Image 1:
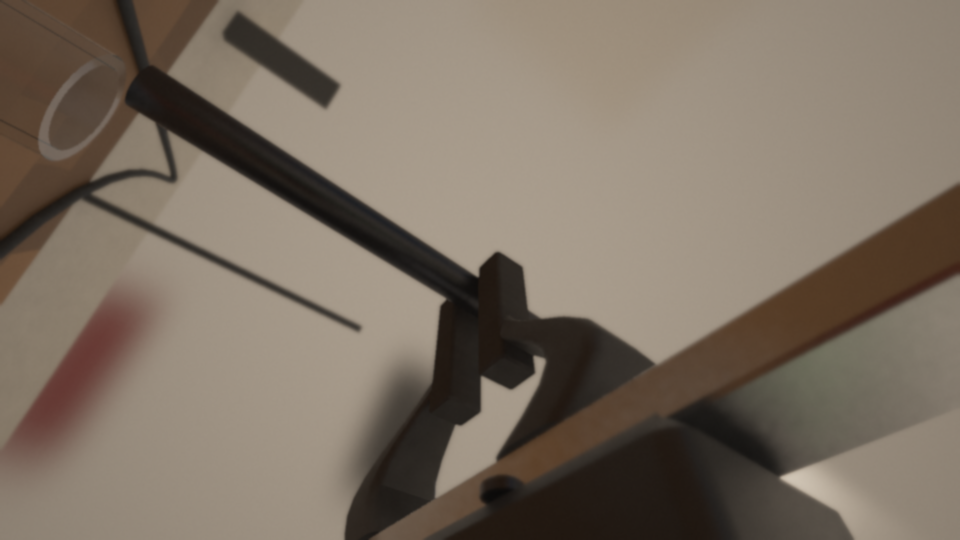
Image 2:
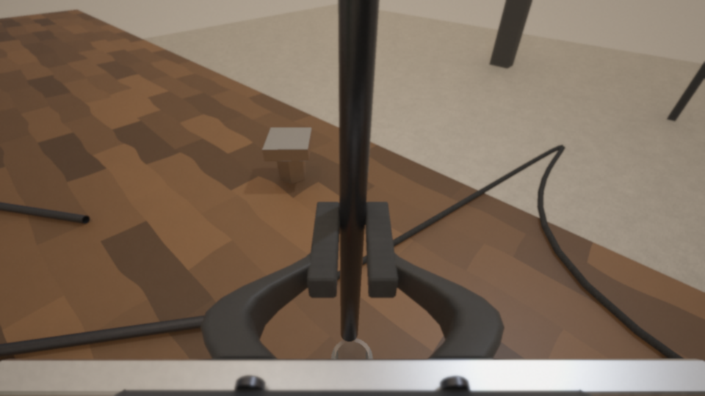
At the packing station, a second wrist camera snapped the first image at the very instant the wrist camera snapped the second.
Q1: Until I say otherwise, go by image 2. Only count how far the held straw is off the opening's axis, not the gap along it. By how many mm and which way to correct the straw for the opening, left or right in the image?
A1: 1.1 mm right

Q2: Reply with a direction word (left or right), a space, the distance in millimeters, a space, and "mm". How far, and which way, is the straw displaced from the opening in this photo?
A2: left 1.1 mm

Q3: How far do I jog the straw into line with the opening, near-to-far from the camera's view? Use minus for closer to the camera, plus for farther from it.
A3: -10.4 mm

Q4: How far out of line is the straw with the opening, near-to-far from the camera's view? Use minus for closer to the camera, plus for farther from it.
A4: +10.4 mm
